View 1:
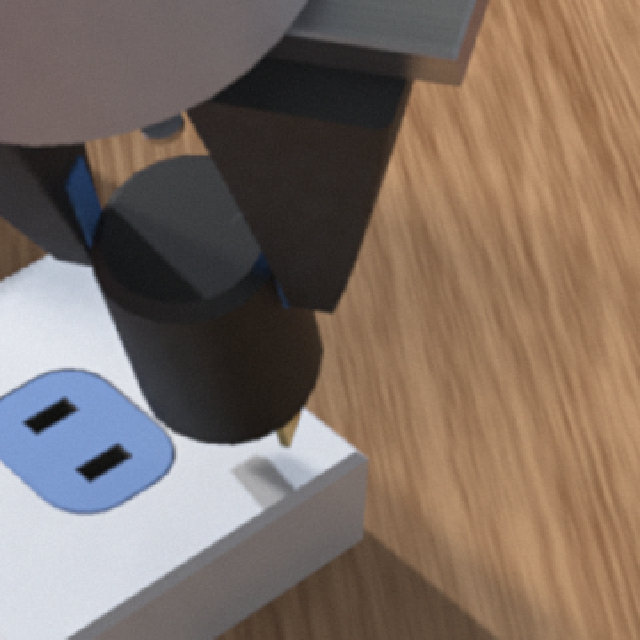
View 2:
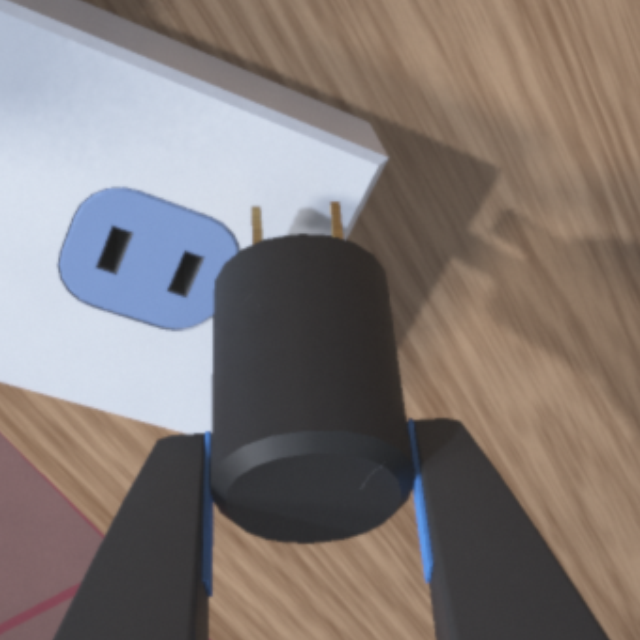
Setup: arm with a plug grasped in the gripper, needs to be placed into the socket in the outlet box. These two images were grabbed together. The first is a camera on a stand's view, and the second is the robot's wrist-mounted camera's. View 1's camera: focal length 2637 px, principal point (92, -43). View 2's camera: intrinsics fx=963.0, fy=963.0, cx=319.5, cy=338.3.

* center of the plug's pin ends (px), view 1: (251, 421)
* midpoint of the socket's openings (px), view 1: (77, 439)
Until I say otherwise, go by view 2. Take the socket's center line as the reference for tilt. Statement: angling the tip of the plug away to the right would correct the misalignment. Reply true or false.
false
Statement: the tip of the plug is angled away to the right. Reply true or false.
true
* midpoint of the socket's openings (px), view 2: (150, 262)
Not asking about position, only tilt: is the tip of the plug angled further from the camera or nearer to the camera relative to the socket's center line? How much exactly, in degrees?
18.5° nearer
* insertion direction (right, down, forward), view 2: [-0.14, -0.53, 0.84]
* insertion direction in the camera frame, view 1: [0.01, 0.82, 0.58]
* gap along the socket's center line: 5.4 mm
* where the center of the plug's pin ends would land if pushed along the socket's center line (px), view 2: (292, 203)
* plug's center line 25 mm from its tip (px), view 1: (221, 335)
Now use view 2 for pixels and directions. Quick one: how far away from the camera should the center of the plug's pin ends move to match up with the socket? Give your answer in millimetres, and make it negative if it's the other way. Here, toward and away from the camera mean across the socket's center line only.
7.8
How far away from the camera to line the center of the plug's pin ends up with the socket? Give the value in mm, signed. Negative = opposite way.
7.8
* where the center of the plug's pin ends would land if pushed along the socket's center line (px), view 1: (250, 447)
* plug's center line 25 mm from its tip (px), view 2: (303, 334)
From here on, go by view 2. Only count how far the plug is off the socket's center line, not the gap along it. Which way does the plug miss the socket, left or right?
right
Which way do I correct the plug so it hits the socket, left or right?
left
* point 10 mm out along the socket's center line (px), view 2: (150, 291)
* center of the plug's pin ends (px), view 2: (296, 216)
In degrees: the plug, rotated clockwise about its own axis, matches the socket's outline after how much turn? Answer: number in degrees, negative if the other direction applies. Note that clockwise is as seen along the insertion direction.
28.8
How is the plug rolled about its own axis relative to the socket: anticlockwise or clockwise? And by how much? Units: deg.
28.8° anticlockwise
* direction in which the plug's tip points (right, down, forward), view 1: [0.22, 0.62, 0.75]
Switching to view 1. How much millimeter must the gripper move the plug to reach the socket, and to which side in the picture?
26.1 mm to the left
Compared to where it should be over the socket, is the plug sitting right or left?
right
